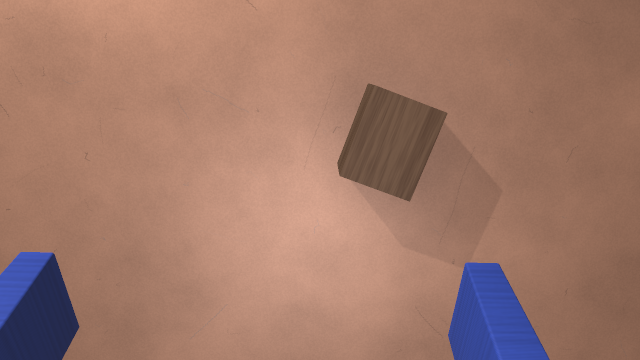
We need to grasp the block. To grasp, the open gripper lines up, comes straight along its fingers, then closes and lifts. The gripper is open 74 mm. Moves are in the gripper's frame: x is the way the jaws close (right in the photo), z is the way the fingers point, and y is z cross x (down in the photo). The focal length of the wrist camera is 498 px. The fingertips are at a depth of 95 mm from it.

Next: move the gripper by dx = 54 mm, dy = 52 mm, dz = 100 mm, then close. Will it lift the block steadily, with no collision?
No

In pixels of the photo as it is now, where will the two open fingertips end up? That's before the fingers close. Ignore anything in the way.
(333, 210) and (510, 214)

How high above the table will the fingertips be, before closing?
9 mm
